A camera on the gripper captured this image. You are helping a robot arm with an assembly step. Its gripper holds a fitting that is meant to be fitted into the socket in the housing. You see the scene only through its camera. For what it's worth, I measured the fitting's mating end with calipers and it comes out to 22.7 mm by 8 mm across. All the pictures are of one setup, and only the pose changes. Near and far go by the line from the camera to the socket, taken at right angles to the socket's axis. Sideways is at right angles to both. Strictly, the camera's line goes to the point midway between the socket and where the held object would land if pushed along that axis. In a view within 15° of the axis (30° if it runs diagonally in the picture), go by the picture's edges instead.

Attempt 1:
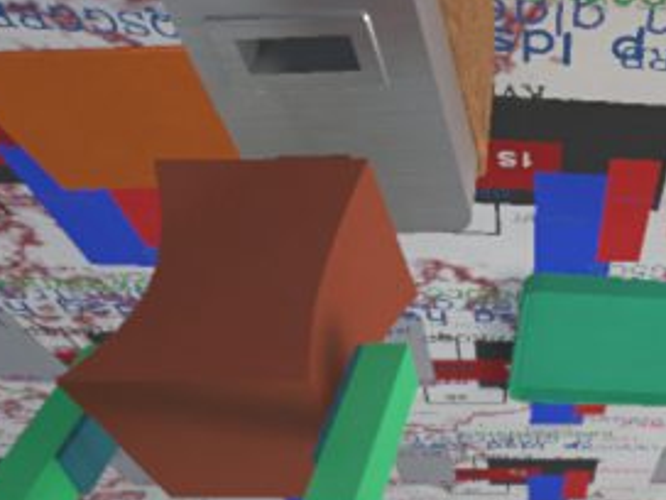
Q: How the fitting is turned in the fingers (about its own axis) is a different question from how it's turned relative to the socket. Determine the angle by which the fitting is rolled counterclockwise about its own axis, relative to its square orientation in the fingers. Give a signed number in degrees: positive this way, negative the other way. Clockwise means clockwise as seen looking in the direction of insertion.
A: 0.0

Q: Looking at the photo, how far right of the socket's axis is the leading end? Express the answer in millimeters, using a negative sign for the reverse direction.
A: 8.5
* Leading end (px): (318, 164)
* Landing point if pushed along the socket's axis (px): (333, 100)
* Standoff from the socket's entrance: 19.8 mm

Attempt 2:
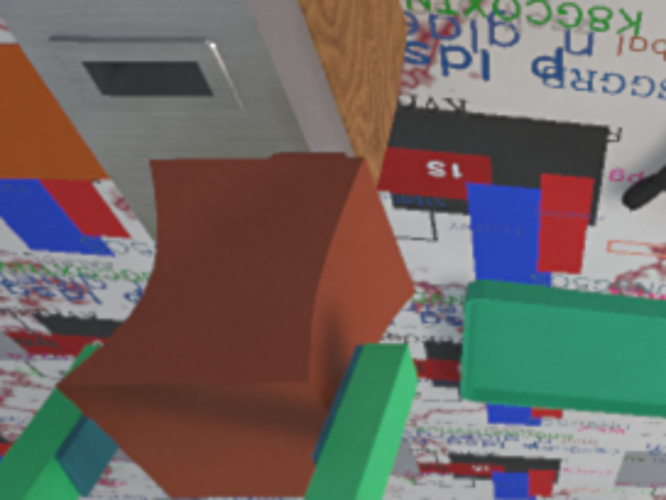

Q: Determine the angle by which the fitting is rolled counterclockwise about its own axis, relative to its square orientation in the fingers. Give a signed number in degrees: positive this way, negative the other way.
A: 0.0

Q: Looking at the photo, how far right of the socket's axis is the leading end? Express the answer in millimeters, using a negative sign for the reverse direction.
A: 32.5
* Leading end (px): (314, 161)
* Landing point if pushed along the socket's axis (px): (327, 117)
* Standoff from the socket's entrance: 13.3 mm

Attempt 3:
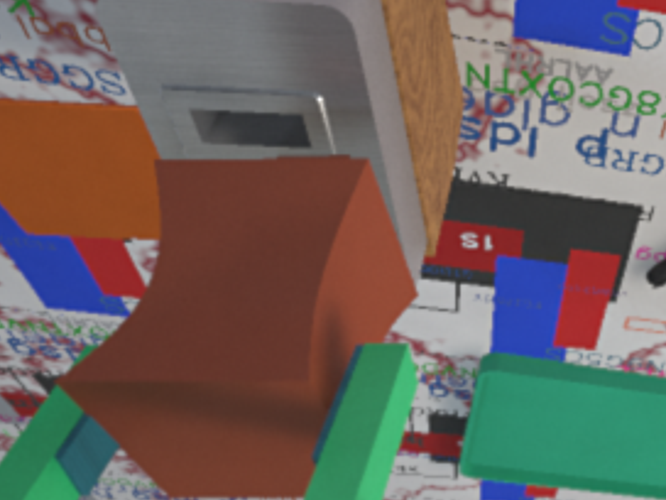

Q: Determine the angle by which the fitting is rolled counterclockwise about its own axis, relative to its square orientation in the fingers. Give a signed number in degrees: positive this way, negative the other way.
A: 0.0

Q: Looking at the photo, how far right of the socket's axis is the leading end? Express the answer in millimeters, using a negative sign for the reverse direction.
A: 14.1

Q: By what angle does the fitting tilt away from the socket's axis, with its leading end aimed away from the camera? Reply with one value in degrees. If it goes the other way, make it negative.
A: -4.6
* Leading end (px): (318, 164)
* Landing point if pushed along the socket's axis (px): (331, 130)
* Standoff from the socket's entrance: 11.8 mm

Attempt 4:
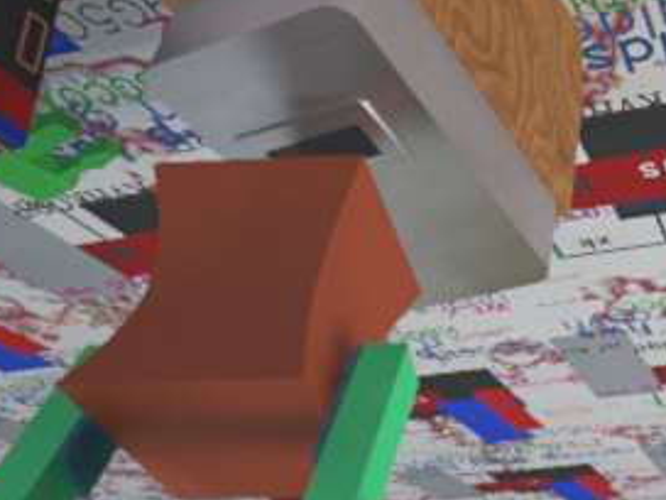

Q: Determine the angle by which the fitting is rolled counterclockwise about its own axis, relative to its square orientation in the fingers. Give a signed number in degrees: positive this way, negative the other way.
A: 2.3

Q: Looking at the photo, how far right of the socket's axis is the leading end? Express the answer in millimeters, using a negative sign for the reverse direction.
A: -0.1

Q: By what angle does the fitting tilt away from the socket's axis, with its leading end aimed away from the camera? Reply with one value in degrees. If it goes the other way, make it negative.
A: 3.2
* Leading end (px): (319, 164)
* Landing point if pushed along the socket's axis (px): (323, 153)
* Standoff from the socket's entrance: 3.3 mm

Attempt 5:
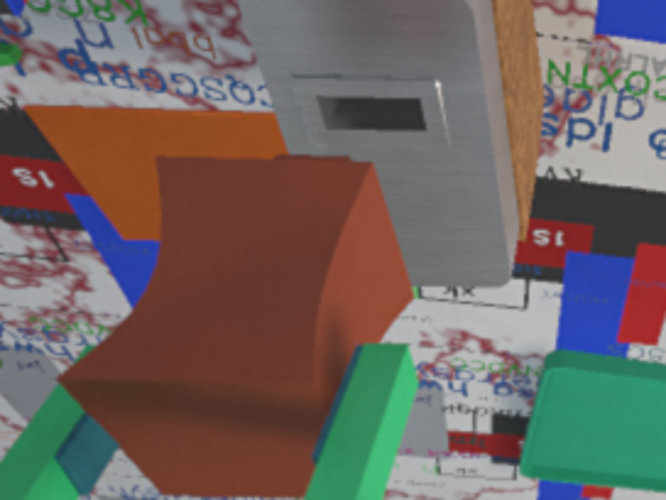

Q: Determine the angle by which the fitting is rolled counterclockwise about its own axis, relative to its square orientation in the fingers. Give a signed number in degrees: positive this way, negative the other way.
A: -2.3

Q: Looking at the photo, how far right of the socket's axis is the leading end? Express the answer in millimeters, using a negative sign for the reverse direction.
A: -6.4

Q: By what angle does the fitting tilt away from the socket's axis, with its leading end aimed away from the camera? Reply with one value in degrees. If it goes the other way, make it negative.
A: -5.8
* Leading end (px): (317, 164)
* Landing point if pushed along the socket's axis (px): (347, 92)
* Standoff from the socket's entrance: 26.6 mm

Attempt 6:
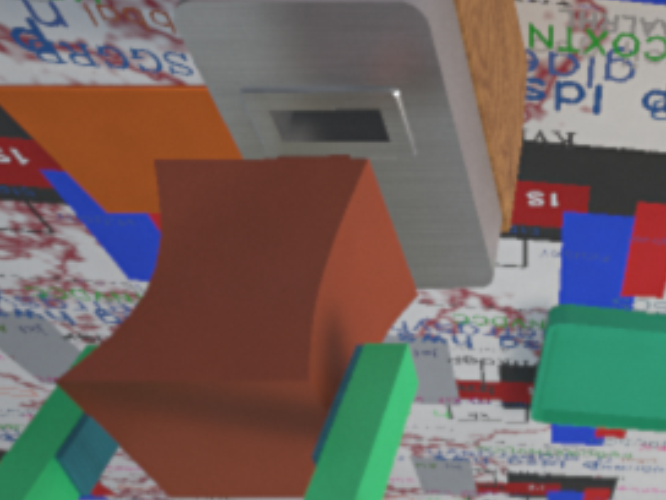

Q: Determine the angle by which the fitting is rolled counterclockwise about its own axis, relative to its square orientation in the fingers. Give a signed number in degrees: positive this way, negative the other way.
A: 0.0

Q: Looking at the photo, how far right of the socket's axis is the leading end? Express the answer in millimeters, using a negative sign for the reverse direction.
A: 0.0

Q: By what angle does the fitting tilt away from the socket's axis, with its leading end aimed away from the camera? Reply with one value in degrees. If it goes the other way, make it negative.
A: 0.0
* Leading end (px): (318, 164)
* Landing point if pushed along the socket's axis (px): (330, 126)
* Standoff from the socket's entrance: 11.6 mm

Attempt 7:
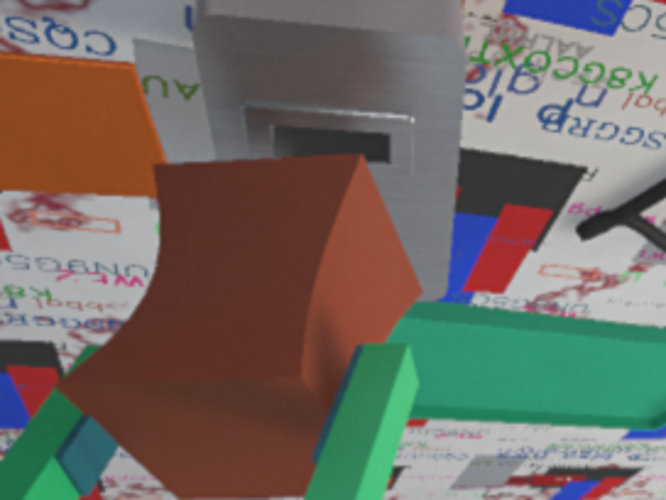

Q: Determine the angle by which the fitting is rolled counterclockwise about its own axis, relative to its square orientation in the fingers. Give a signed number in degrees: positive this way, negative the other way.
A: 3.1

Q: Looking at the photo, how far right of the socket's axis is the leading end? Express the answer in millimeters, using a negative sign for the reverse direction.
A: -2.2
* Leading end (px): (319, 164)
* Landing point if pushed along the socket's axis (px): (320, 146)
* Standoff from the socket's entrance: 5.1 mm

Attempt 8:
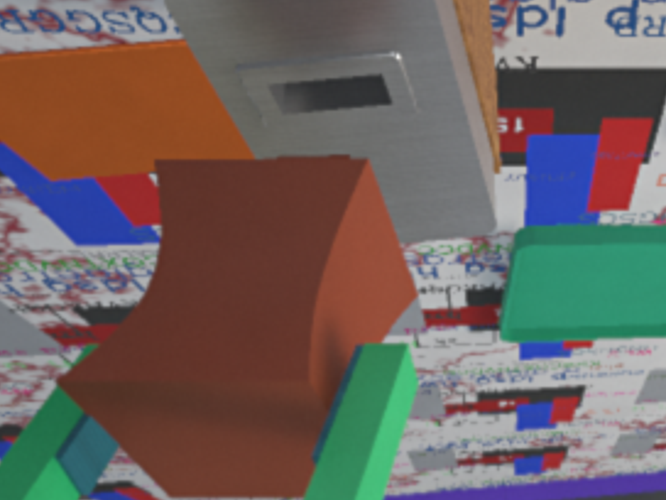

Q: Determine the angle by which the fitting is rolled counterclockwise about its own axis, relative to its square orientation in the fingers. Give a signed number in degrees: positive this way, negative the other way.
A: 0.0

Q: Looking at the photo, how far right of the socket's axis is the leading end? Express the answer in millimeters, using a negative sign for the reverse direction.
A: -1.7

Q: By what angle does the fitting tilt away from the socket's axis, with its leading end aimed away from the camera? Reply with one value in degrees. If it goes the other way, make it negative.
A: 4.1
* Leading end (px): (318, 164)
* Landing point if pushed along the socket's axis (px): (321, 108)
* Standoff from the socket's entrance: 15.3 mm
